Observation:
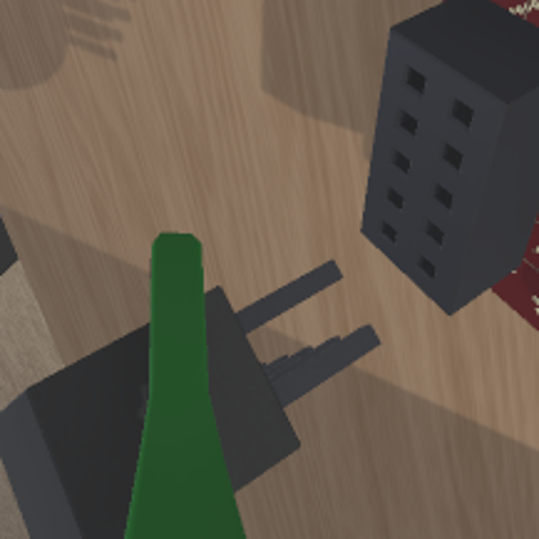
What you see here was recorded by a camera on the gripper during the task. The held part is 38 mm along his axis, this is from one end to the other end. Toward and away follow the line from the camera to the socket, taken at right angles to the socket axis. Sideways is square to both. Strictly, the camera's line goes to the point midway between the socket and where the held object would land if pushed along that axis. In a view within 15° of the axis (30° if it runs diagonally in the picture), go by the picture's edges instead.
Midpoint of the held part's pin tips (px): [296, 326]
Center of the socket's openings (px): [419, 179]
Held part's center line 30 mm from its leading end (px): [98, 445]
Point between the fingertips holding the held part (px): [165, 365]
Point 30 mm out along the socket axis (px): [255, 277]
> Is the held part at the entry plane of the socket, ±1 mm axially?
No
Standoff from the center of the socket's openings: 26 mm
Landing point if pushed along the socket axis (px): [433, 237]
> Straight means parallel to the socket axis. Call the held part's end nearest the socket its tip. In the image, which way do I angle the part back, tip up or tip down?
Tip up
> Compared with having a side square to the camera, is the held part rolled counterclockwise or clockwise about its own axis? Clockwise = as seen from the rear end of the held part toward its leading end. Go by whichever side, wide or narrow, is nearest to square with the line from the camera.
Clockwise
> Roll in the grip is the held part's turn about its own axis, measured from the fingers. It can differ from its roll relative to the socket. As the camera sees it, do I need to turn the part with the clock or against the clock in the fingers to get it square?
against
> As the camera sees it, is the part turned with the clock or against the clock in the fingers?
with
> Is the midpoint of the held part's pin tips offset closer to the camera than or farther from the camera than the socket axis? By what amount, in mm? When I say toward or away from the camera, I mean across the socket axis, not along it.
Farther, 5 mm
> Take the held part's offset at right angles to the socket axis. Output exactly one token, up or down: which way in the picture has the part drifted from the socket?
down
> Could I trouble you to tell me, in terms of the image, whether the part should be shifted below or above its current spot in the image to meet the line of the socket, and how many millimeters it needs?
Above, 8 mm
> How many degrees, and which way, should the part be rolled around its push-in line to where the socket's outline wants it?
29° counterclockwise.
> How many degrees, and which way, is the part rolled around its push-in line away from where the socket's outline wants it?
29° clockwise.
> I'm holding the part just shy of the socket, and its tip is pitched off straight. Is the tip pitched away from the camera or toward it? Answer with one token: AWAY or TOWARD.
AWAY
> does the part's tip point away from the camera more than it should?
yes
